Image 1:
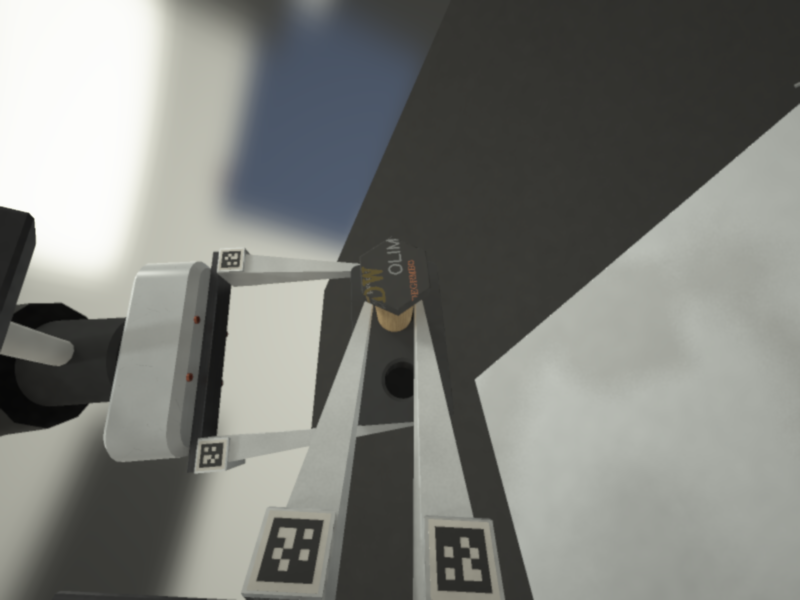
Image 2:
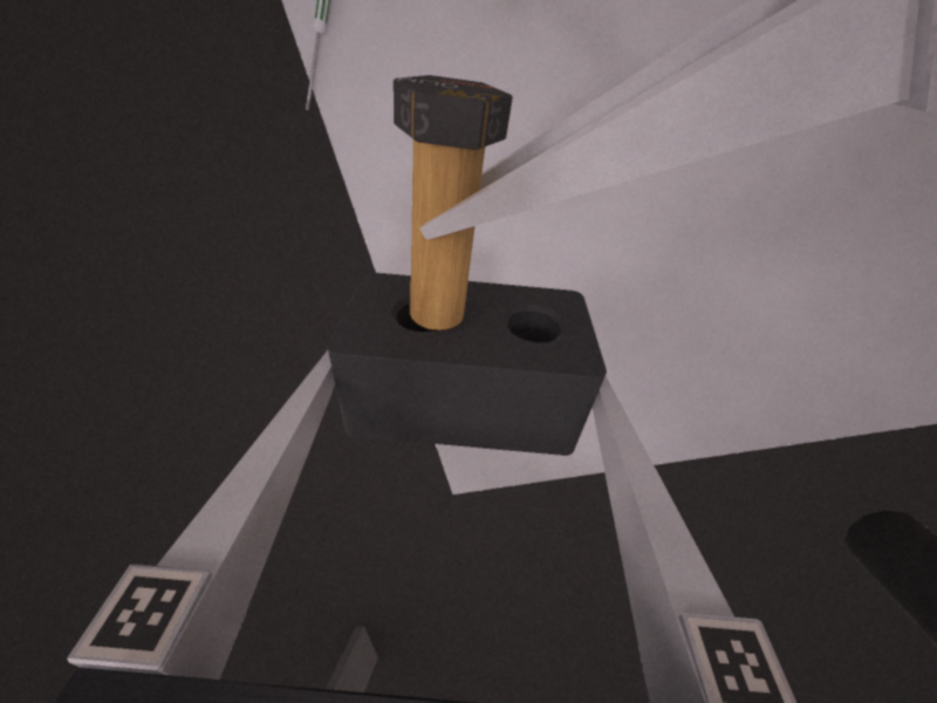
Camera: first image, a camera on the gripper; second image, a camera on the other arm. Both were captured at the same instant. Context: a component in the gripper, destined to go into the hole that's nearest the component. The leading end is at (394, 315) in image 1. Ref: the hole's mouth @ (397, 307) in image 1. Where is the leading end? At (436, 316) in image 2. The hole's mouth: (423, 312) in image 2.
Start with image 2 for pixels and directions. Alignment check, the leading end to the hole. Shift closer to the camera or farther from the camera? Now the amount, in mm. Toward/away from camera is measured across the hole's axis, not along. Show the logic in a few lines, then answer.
Image 2: leading end at (436, 316), hole at (423, 312)
Image 1: leading end at (394, 315), hole at (397, 307)
Let g be the gap along the axis, d the offset away from image 2's camera, and s the offset to the right in image 2
s ≈ 5.3 mm
In image 2 it looks -1.5 mm out along the axis: 0.82 g + 0.58 d - 0.01 s = -1.5
In image 1 it looks -1.6 mm across the axis (right is positive): 0.96 d + 0.29 s = -1.6
Solving: g = 0.5 mm, d = -3.3 mm
Final answer: farther, 3.3 mm
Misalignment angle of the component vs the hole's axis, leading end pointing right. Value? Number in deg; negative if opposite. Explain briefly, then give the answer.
Leading end at (436, 316)
50 mm back along its center line: (446, 189)
If it were straight, that would be at (439, 187)
The difference has a component of 6.6 px right
At about 3.18 px/mm, that's 6.6 / 3.18 = 2.1 mm
Its back end leans asin(2.1 / 50) = 2° that way, so its leading end points left
Final answer: -2
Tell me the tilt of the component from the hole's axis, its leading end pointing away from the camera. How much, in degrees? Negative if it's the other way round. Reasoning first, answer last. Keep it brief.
If it were straight, the component would be seen about 54° from end-on
It's seen about 53° from end-on
Its back end leans 54 - 53 = 1° closer to the camera, so its leading end points farther from the camera
Final answer: 1
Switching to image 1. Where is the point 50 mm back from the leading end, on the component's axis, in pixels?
(394, 291)
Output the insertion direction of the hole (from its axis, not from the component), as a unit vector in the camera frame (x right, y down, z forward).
[-0.04, 0.32, 0.95]
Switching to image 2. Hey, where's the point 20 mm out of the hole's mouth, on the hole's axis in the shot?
(423, 268)
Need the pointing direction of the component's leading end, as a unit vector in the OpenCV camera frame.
[-0.11, 0.73, 0.67]
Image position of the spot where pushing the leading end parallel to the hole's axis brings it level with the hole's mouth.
(436, 317)
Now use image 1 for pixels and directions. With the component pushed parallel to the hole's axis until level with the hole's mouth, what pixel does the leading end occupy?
(394, 315)
